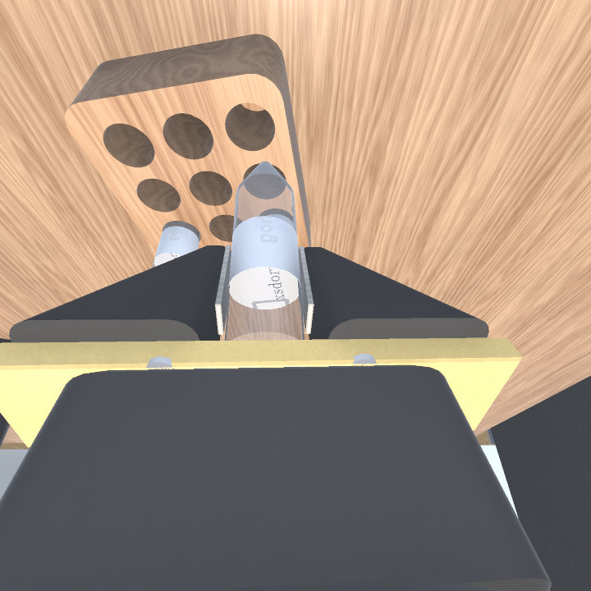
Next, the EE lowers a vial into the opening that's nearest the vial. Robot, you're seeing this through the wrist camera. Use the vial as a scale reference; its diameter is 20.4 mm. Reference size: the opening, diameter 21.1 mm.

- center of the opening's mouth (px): [250, 128]
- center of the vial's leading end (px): [265, 167]
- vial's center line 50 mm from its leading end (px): [265, 268]
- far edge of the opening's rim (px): [248, 150]
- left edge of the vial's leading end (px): [258, 166]
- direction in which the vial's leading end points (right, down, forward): [-0.05, -0.82, 0.57]
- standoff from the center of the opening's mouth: 27.3 mm
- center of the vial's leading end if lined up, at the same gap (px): [245, 167]

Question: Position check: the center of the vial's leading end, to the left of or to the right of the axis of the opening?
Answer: right

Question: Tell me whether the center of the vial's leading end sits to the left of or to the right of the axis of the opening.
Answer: right

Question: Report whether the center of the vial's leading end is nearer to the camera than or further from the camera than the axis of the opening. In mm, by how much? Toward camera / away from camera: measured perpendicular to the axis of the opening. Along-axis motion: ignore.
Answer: nearer, 1.6 mm

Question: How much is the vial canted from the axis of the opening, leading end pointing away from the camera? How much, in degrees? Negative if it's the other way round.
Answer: +1

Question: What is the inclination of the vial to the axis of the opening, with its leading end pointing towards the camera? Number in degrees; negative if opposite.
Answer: -1
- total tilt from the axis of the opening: 2°
